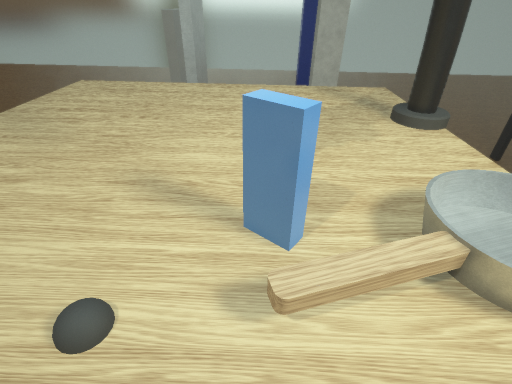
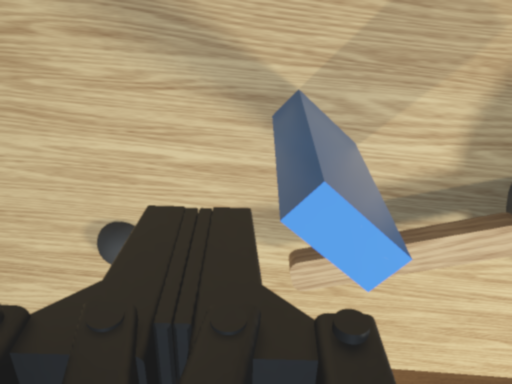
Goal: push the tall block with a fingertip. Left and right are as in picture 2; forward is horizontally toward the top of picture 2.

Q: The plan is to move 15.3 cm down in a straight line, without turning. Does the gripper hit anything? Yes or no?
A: Yes
